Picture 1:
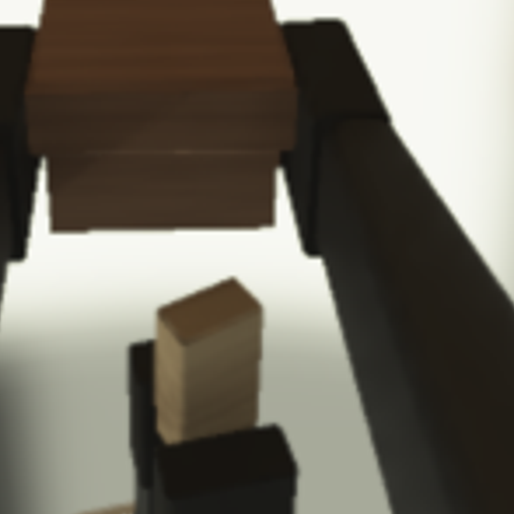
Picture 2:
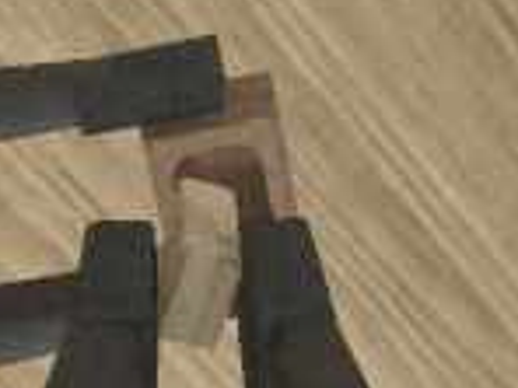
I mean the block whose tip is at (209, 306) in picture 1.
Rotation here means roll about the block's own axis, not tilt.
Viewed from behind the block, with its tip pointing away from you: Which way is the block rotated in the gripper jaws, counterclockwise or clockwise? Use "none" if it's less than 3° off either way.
clockwise

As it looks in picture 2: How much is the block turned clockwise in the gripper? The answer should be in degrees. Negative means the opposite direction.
17.3
